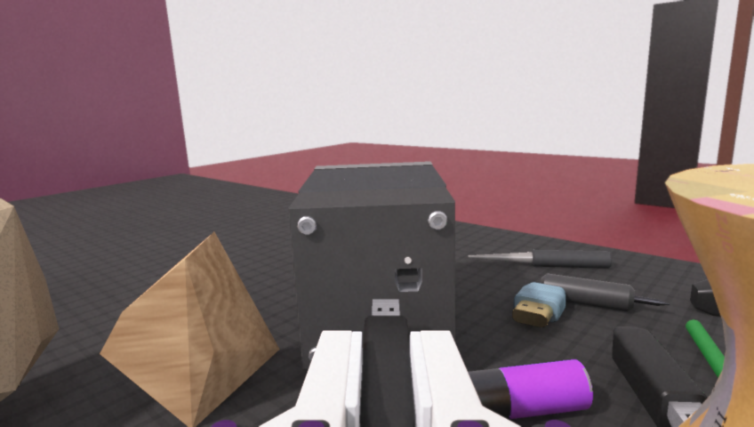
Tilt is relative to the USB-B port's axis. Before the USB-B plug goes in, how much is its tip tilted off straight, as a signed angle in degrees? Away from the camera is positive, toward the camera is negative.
-8°

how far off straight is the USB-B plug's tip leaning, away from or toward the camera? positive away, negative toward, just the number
-8°

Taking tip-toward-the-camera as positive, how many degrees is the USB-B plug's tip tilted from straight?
8 degrees

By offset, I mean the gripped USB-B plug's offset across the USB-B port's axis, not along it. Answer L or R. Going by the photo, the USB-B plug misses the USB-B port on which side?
L

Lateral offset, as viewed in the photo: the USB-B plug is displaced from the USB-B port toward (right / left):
Left

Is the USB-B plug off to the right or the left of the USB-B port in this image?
The left

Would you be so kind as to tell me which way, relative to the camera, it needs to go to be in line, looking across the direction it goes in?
Toward the camera

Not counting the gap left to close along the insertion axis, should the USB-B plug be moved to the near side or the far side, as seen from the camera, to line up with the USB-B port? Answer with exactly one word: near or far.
near

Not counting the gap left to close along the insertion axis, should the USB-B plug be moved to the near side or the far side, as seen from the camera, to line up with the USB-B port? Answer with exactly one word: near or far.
near
